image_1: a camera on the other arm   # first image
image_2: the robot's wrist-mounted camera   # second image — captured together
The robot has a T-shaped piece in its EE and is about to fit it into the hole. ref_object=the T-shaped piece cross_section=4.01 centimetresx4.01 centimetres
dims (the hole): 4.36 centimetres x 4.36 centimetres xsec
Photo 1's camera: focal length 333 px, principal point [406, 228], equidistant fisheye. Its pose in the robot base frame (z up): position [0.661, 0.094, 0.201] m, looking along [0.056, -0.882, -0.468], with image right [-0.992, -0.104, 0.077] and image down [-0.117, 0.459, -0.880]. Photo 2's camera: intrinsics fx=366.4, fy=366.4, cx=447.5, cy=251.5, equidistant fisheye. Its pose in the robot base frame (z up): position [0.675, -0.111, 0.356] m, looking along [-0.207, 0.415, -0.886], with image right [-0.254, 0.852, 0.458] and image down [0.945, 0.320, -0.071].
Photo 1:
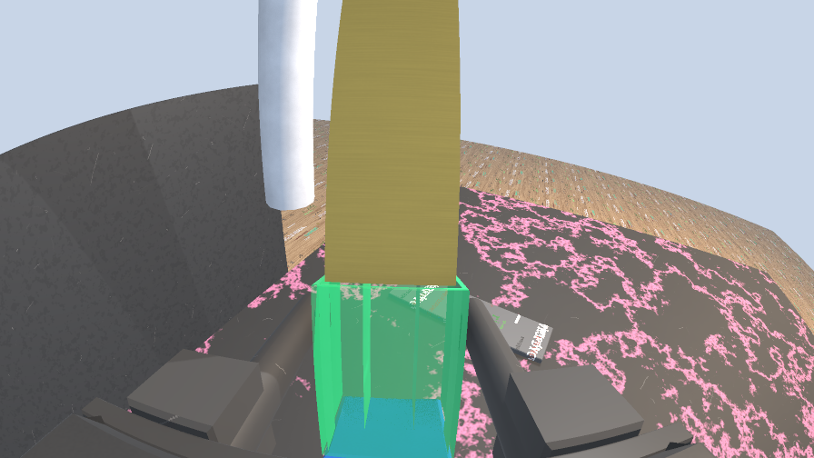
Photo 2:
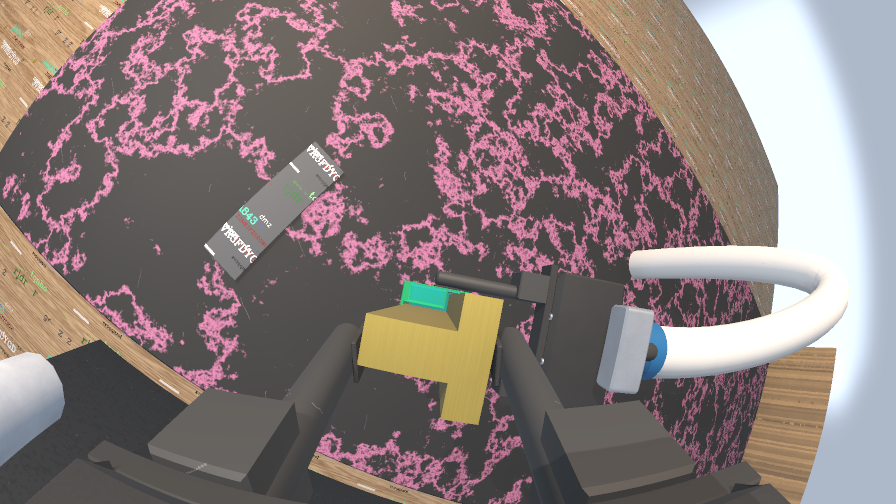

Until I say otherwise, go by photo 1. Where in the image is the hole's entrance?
[392, 273]
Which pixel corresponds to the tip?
[392, 272]
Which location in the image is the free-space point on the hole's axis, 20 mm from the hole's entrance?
[393, 218]
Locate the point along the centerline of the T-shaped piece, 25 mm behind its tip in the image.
[394, 203]
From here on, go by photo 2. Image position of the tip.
[431, 321]
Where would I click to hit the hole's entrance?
[432, 320]
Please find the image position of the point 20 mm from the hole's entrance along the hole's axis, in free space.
[431, 323]
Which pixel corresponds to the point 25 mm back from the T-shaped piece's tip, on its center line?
[431, 323]
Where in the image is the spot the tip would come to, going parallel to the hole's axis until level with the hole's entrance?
[431, 321]
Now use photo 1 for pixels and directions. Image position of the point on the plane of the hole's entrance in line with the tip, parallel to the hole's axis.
[392, 273]
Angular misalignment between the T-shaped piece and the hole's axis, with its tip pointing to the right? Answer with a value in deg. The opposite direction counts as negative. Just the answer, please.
0
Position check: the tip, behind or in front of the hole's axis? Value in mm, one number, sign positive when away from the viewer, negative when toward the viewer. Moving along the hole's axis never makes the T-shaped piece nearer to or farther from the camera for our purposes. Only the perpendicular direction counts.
+0.1
